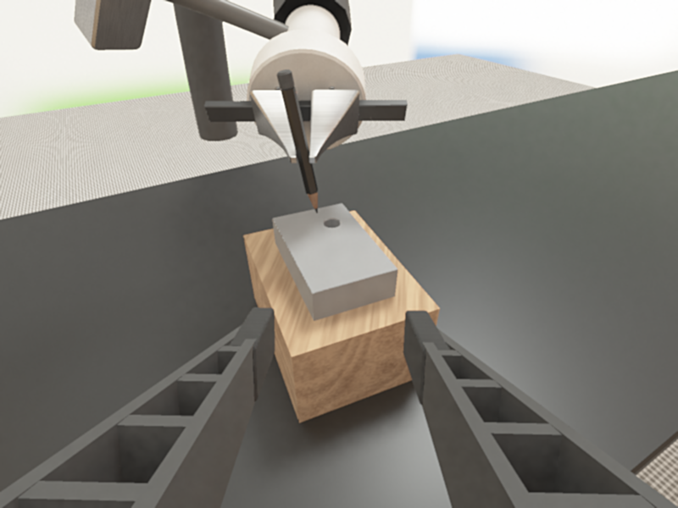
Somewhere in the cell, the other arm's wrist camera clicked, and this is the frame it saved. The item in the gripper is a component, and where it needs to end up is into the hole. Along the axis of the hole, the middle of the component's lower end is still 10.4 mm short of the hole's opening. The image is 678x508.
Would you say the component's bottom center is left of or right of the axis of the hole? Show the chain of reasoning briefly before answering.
Bottom at (317, 212), hole at (332, 222)
Gap along the axis ≈ 10.4 mm
Pushed straight in, it lands at (317, 226)
Its miss has a component of 14.4 px left
Scale that way ≈ 1.47 px/mm
Offset = 14.4 / 1.47 = 9.8 mm
So: Left

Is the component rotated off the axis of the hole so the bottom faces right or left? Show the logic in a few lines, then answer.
Bottom at (317, 212)
50 mm back along its center line: (300, 140)
If it were straight, that would be at (313, 139)
The difference has a component of 13.9 px left
At about 1.71 px/mm, that's 13.9 / 1.71 = 8.1 mm
Its upper end leans asin(8.1 / 50) = 9° that way, so its bottom points right
So: Right

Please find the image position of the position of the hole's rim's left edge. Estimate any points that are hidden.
(323, 223)

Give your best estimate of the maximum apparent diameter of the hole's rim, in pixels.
17 px

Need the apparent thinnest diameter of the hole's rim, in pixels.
9 px

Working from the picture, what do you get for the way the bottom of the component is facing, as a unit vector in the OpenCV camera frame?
[0.17, 0.79, 0.60]
